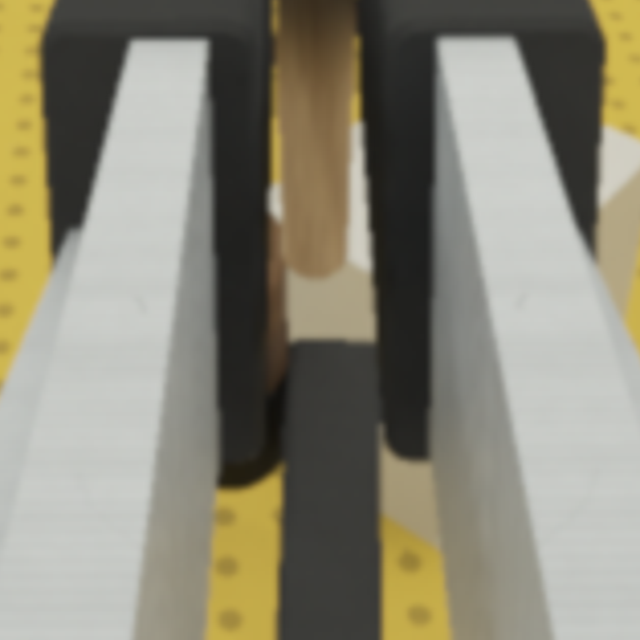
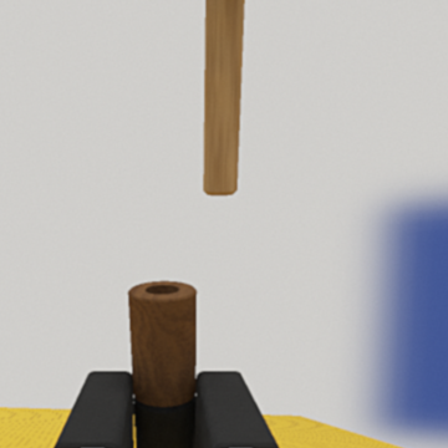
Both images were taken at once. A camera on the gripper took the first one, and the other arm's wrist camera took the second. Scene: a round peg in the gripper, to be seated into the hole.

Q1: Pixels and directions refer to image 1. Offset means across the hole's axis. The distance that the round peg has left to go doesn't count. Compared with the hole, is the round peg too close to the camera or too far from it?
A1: Too close

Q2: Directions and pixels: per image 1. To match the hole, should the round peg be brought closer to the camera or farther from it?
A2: Farther

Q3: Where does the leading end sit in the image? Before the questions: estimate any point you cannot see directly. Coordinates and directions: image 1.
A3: (315, 251)

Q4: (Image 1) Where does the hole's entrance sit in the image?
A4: (215, 249)

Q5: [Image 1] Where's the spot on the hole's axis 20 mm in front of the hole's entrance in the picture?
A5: (206, 151)

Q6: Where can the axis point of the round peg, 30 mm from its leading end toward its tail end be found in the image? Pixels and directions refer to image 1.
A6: (315, 69)

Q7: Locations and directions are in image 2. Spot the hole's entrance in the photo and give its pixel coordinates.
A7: (162, 289)

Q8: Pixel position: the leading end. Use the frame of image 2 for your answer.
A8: (220, 194)

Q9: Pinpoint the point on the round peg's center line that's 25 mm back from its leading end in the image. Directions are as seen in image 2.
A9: (224, 28)

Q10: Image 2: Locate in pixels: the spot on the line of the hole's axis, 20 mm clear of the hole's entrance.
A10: (160, 191)

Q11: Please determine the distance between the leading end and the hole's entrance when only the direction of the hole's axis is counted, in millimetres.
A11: 20.2 mm

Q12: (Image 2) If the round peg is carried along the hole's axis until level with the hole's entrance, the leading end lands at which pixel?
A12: (217, 302)

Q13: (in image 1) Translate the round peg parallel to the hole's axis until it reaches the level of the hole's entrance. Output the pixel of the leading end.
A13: (315, 346)

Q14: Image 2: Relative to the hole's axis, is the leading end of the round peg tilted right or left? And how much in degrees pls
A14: 0°
